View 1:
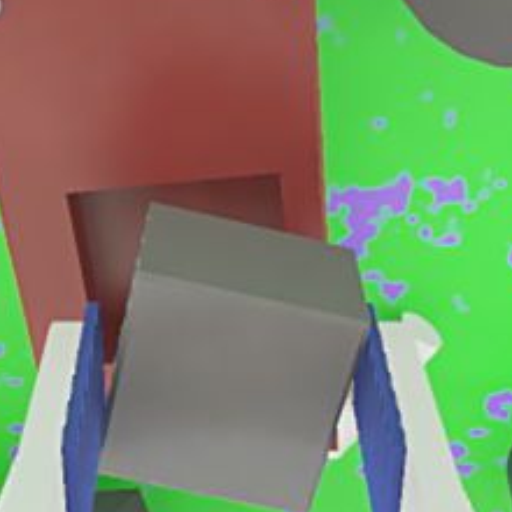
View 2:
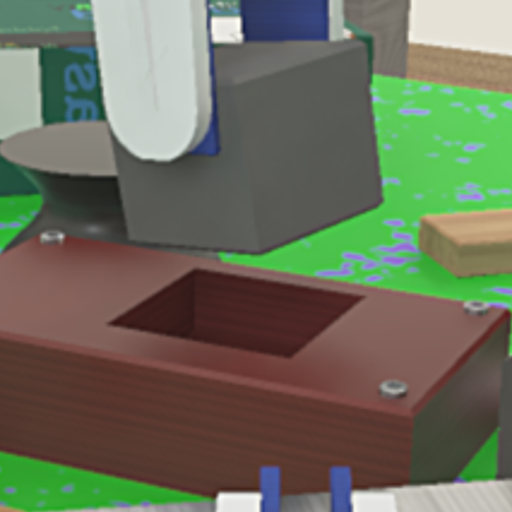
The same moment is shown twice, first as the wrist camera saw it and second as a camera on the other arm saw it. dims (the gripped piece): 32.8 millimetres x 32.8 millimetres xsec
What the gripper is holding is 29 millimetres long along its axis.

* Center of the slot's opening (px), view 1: (185, 274)
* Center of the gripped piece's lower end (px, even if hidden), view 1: (228, 315)
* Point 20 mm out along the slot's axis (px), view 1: (184, 342)
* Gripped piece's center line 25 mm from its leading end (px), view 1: (227, 388)
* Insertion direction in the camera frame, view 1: [-0.01, -0.60, 0.80]
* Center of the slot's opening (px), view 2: (239, 310)
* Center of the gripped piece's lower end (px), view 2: (257, 226)
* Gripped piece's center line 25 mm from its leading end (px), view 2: (236, 84)
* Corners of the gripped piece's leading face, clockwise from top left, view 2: (137, 244), (255, 199), (378, 208), (260, 256)
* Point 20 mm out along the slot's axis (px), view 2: (240, 201)
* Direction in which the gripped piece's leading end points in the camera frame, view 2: [0.14, 0.90, 0.41]
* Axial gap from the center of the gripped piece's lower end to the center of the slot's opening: 13.6 mm
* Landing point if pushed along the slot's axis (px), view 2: (256, 298)
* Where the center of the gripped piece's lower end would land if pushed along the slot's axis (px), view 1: (226, 270)

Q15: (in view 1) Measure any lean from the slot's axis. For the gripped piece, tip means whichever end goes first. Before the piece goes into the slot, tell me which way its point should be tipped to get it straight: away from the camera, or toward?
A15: Toward

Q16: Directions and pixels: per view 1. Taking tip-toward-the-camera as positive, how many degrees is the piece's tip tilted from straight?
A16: -10.0 degrees

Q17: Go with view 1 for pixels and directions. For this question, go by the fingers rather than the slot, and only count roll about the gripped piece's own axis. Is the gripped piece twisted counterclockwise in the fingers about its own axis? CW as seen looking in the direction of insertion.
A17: No

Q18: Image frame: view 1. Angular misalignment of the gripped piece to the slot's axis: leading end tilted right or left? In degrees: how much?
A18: Right, 1.6 degrees

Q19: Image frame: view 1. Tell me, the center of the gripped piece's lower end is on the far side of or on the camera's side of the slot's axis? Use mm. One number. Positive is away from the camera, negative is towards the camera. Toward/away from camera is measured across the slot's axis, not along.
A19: -0.6

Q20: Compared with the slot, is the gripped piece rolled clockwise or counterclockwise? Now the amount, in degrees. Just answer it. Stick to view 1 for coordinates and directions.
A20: Clockwise, 19.0 degrees

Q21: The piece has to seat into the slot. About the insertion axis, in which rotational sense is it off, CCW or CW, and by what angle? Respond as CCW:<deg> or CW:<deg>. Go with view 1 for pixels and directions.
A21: CW:19.0

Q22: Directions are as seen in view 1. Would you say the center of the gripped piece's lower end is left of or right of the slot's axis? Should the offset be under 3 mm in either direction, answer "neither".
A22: Right

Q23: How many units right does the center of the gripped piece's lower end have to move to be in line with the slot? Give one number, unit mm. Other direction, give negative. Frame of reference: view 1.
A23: -7.1

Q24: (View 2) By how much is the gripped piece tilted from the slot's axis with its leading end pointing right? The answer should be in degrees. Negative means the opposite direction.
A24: 9.5
